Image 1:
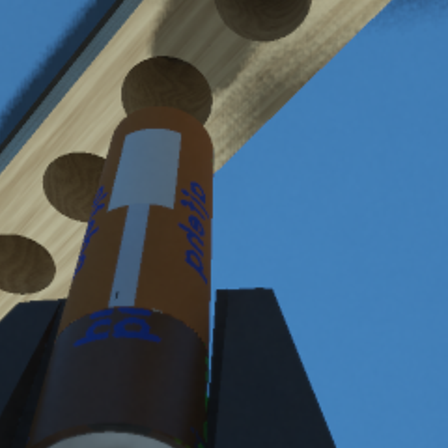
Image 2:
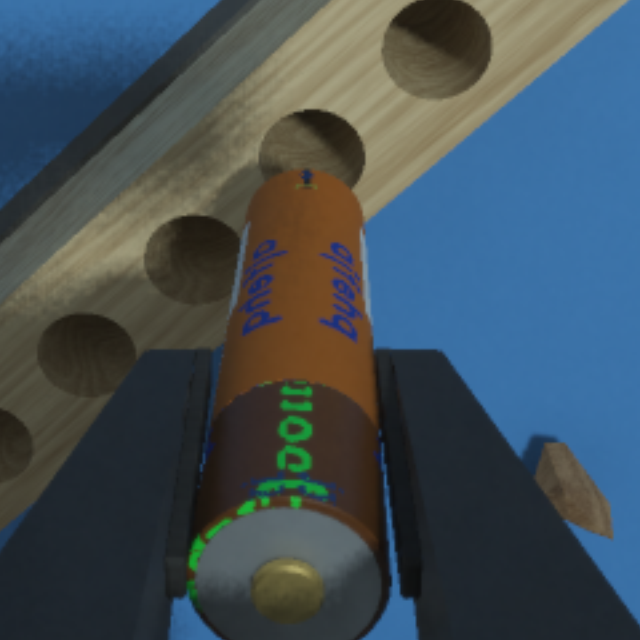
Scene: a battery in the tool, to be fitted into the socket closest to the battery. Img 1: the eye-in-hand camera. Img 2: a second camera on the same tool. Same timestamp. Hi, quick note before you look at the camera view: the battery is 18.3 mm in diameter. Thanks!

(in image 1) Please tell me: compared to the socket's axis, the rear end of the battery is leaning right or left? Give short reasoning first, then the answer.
Tip at (162, 150)
50 mm back along its center line: (131, 366)
If it were straight, that would be at (114, 360)
The difference has a component of 17.6 px right
At about 8.64 px/mm, that's 17.6 / 8.64 = 2.0 mm
Its rear end leans asin(2.0 / 50) = 2° that way, so its tip points left
So: Right
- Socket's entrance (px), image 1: (167, 99)
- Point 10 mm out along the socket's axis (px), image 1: (161, 121)
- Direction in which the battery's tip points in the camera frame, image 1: [-0.07, -0.58, 0.81]
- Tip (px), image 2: (304, 222)
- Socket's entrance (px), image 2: (312, 158)
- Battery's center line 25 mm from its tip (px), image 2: (300, 317)
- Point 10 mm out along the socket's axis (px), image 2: (313, 185)
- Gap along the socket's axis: 21.9 mm
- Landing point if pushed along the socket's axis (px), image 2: (303, 158)
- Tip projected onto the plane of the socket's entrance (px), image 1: (174, 99)
